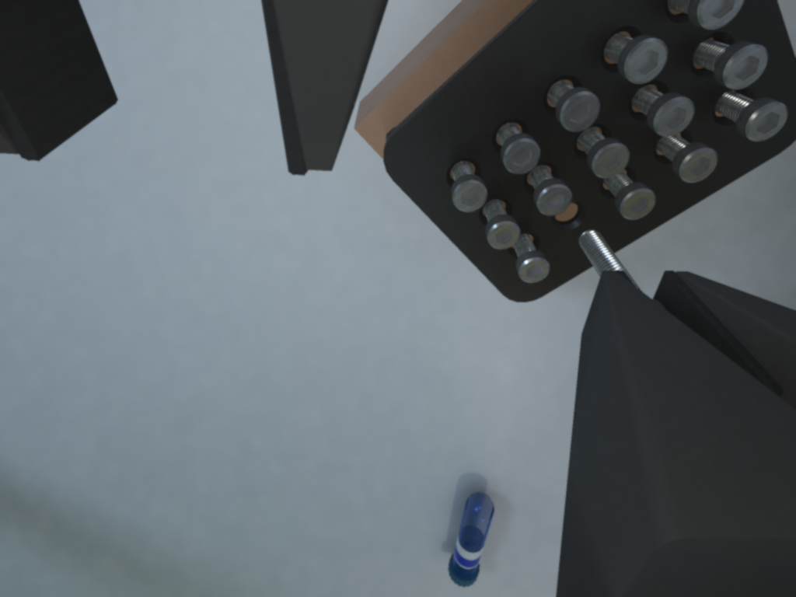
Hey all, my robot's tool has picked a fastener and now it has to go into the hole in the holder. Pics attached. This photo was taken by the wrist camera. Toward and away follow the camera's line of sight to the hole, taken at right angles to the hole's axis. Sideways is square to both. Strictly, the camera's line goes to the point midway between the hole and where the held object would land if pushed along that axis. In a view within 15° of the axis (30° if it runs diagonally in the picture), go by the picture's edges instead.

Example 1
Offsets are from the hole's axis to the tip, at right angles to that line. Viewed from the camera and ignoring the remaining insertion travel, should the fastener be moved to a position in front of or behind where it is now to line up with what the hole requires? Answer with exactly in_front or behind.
behind
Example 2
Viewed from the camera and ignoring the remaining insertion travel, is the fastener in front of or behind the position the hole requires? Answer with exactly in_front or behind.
in_front
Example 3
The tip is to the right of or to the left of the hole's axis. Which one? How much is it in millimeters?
right, 1.1 mm
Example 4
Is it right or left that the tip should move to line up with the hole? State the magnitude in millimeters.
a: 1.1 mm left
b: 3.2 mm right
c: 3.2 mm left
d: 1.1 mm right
a
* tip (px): (589, 238)
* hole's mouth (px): (568, 216)
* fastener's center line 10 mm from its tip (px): (605, 262)
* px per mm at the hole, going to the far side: 3.2
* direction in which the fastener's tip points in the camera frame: [-0.02, -0.62, 0.78]
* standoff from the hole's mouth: 14.2 mm
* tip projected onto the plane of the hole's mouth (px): (570, 209)
